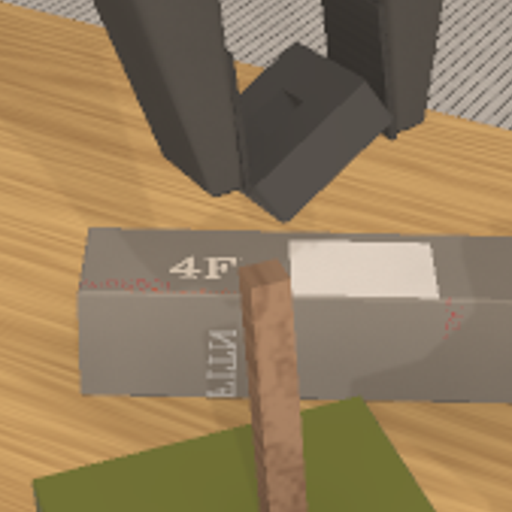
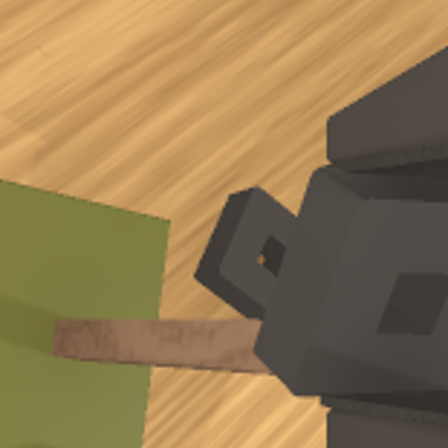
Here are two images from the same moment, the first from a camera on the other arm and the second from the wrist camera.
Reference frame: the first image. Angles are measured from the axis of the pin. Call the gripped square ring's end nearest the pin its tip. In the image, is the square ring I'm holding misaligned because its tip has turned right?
Yes
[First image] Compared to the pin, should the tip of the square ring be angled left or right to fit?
Left.
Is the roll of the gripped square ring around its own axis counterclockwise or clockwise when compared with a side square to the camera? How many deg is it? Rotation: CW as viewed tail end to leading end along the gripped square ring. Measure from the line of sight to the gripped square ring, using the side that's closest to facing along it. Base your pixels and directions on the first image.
Counterclockwise, 10°
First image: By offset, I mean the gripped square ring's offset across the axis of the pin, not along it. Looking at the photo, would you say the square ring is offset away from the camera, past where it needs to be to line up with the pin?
Yes
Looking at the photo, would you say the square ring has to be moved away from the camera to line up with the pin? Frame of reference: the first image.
No
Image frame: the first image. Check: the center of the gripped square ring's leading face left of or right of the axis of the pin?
Right
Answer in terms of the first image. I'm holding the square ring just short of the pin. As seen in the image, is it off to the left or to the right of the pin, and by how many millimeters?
To the right, 8 mm
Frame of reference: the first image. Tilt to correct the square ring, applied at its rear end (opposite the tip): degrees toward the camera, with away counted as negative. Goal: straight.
-8°
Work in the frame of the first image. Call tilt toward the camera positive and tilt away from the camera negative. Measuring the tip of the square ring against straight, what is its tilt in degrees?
-8°
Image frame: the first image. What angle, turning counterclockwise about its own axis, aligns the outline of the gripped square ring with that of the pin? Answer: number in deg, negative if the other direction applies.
-10
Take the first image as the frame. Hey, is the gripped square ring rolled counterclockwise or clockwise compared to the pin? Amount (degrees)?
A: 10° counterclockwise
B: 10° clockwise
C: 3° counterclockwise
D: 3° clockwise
A
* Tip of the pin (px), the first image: (264, 273)
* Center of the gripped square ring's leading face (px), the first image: (305, 149)
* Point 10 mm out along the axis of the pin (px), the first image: (259, 217)
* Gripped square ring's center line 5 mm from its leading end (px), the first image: (287, 127)
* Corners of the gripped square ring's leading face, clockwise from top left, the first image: (220, 178), (324, 78), (396, 119), (285, 226)
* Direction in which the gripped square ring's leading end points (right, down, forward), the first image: [0.54, 0.63, 0.55]
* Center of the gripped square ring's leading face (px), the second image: (366, 267)
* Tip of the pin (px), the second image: (269, 347)
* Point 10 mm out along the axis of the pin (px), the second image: (328, 350)
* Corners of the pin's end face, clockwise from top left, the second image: (253, 319), (292, 326), (286, 376), (247, 369)
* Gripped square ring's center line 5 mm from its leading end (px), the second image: (394, 288)
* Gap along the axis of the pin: 18 mm
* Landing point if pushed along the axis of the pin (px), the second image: (257, 274)
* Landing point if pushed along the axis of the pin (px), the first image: (312, 249)
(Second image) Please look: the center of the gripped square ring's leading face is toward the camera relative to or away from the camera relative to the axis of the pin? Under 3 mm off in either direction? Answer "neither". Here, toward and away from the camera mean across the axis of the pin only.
neither
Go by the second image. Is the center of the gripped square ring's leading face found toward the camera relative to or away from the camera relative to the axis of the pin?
Toward
